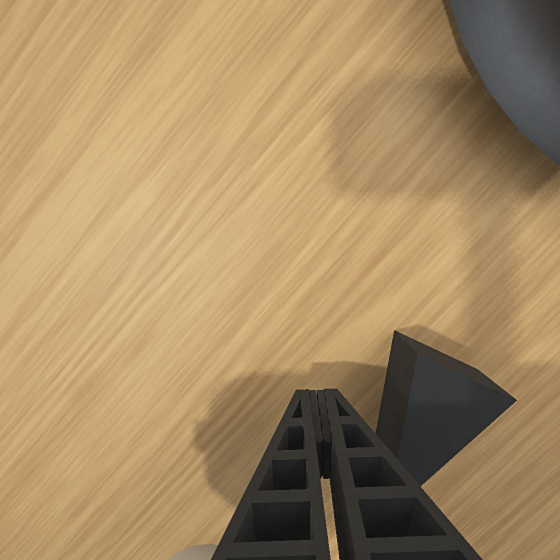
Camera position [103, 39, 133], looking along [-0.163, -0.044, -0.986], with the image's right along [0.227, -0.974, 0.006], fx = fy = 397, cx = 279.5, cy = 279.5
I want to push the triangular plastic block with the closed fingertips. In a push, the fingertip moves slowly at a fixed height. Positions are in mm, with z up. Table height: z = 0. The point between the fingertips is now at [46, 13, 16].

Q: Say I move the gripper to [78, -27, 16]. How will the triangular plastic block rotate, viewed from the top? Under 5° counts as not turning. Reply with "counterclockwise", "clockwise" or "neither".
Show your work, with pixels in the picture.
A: The push goes from [316, 408] to [468, 342].
In the picture, it goes mostly right.
The center of mass is at [425, 406]. Projected to the push's height, it's at [429, 413].
The push's line passes above the center of mass.
Pushing right, above the center of mass, turns it clockwise.
Answer: clockwise

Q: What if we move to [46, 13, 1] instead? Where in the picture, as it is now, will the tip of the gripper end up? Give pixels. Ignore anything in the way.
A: [312, 387]
